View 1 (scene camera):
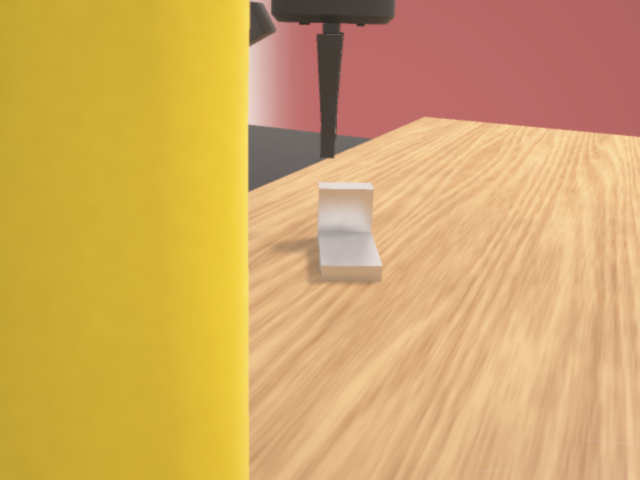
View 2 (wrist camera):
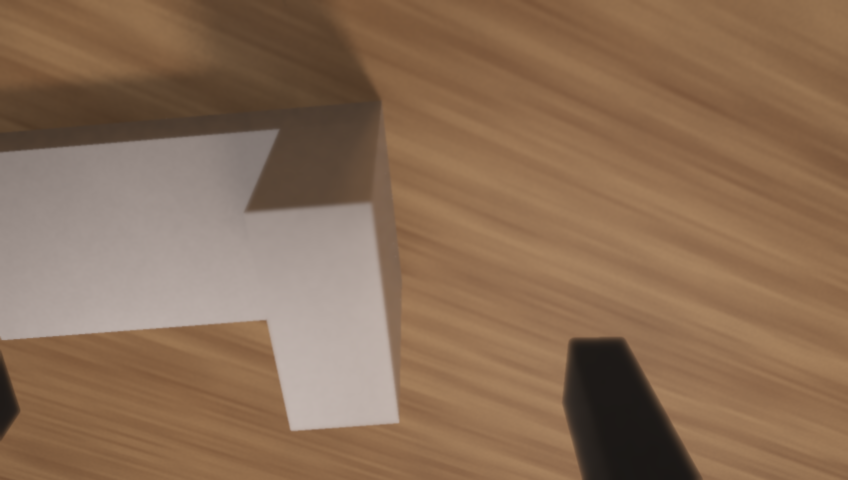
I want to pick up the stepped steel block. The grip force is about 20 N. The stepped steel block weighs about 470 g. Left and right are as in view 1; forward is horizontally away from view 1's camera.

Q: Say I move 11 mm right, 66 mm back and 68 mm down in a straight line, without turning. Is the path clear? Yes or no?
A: No
